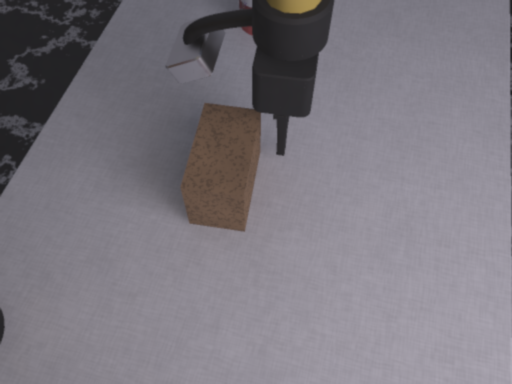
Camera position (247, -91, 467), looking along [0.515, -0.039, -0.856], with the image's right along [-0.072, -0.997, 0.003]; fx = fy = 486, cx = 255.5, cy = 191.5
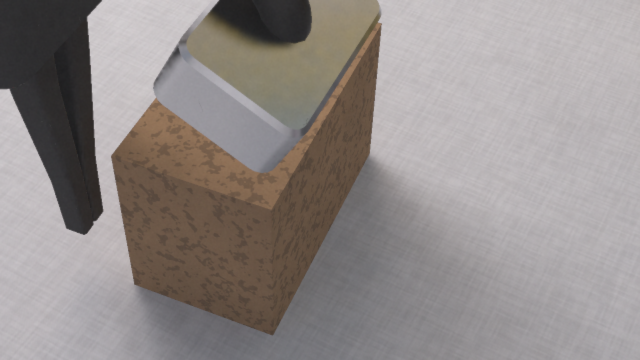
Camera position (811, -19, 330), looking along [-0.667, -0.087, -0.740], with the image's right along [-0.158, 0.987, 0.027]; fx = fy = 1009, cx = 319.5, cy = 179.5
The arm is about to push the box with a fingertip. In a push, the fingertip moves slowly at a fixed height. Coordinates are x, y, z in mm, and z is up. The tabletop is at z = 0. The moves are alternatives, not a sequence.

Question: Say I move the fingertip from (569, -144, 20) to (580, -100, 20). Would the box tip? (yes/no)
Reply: no

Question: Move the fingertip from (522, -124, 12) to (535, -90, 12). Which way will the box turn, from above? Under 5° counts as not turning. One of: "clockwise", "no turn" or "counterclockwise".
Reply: no turn

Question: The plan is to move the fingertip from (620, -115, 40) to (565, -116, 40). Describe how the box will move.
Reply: It slides, and turns clockwise by about 15° (seen from above).
